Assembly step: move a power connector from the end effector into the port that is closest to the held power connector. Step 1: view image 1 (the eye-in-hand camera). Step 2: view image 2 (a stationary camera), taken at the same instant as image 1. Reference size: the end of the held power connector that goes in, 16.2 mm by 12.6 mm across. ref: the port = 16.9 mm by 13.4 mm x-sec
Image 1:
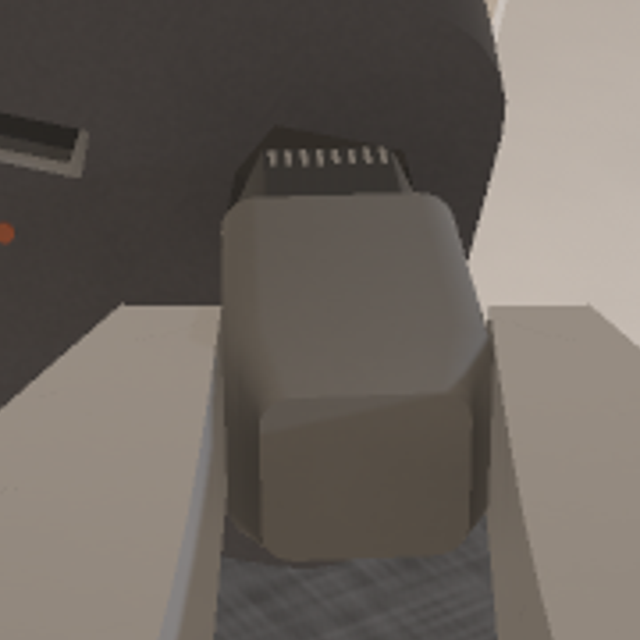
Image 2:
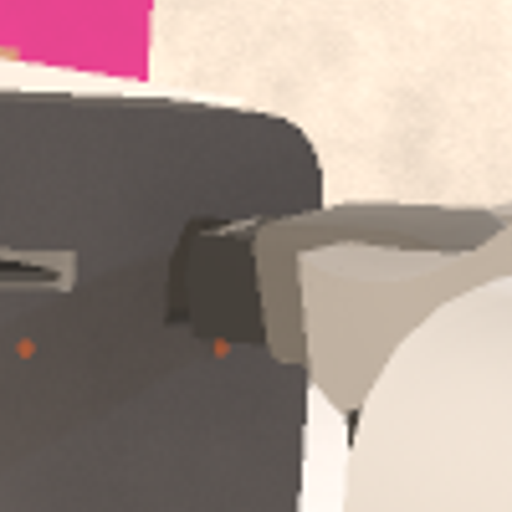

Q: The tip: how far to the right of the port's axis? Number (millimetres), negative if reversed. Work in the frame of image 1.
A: +0.3

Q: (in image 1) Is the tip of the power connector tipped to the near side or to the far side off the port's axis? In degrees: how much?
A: 3.8° to the far side

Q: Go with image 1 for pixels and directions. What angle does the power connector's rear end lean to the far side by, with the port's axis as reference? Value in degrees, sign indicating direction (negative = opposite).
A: -3.8

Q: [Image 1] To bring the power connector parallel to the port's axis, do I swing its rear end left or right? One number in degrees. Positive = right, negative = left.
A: -3.9

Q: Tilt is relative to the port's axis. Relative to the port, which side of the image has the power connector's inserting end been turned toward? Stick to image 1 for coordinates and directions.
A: Left

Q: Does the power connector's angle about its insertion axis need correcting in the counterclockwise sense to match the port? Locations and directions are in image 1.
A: No.
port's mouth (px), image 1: (324, 203)
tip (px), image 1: (326, 213)
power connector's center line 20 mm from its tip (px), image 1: (341, 311)
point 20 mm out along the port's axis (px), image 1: (320, 313)
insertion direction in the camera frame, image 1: [0.00, -0.31, 0.95]
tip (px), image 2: (235, 274)
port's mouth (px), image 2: (224, 272)
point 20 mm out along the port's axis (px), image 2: (320, 293)
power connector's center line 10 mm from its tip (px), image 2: (286, 278)
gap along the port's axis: 1.9 mm
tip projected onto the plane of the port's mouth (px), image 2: (226, 272)
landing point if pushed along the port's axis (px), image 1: (327, 203)
